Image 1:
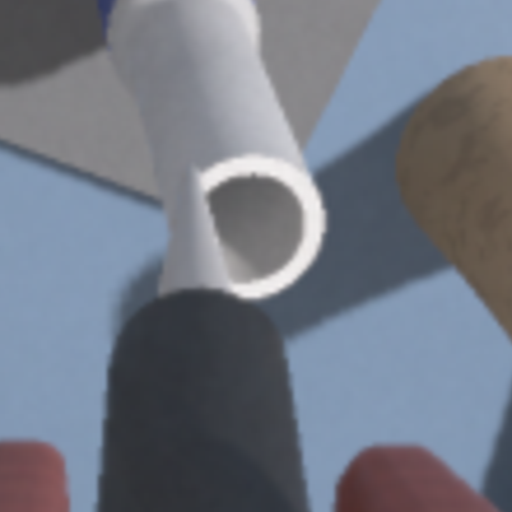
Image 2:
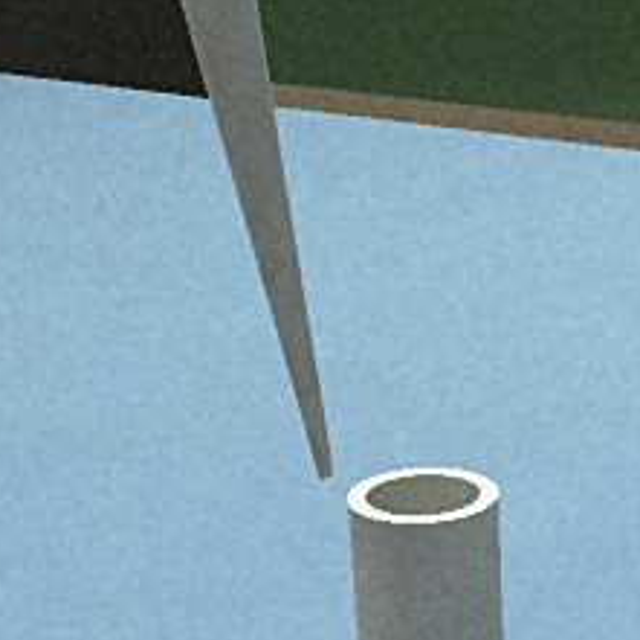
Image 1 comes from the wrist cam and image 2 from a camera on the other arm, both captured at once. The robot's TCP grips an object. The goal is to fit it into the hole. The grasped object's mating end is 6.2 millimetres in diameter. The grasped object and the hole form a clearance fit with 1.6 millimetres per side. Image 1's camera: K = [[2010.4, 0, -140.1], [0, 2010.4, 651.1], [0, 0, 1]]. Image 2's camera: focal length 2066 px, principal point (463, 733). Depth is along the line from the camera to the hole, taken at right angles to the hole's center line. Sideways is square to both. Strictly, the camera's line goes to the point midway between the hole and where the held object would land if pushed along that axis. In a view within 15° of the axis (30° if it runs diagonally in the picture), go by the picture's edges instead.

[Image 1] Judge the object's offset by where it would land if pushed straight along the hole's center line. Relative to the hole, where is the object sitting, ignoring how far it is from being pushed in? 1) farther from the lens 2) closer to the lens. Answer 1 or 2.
2
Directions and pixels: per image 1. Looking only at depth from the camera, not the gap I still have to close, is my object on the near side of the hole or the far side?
It's on the near side.
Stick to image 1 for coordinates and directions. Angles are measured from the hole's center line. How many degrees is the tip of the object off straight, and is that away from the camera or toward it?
7°, away from the camera
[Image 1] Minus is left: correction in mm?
2.9 mm
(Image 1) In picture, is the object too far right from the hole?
No
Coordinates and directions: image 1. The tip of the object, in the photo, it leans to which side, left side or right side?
right
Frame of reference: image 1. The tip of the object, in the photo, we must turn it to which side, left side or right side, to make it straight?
left
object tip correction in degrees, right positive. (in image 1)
-3
